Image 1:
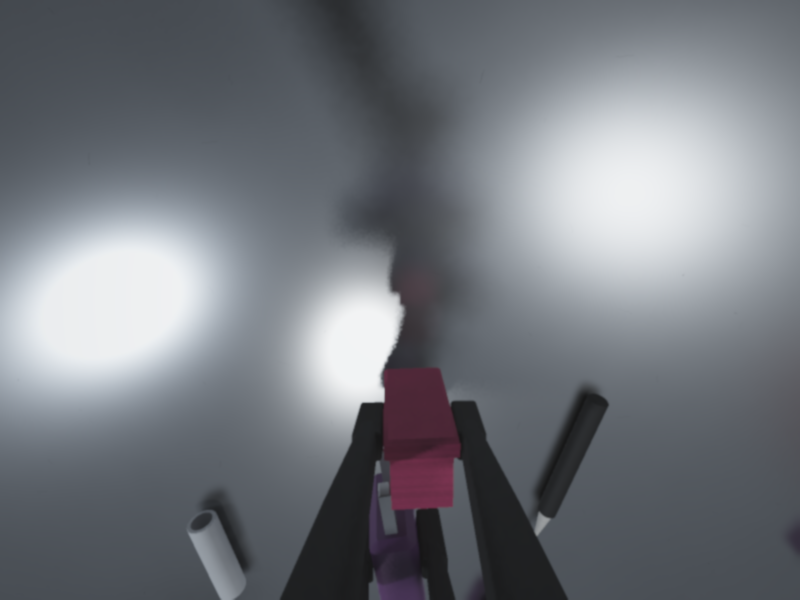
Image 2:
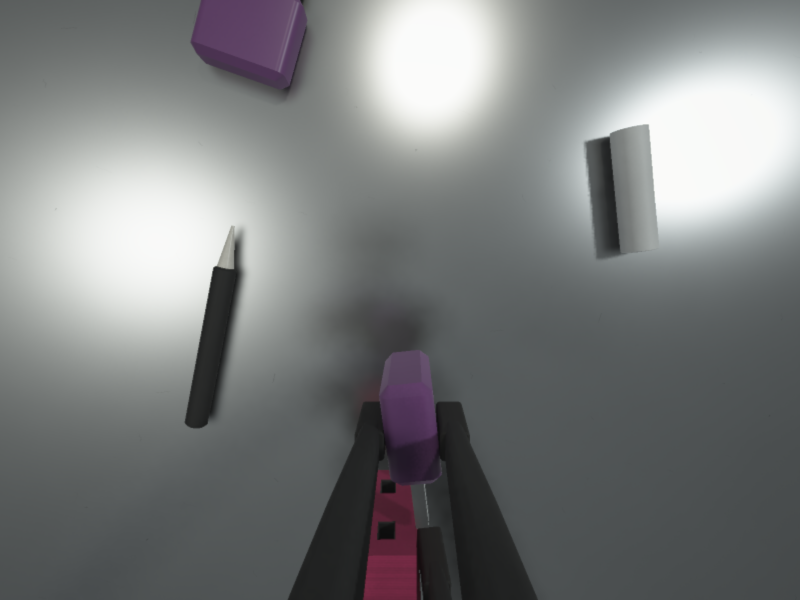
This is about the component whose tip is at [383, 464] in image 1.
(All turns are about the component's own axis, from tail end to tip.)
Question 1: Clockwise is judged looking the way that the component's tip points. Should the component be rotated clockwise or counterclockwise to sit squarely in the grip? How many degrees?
0 degrees
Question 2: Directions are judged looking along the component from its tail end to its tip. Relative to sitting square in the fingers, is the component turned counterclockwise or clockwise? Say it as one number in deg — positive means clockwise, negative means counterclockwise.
0
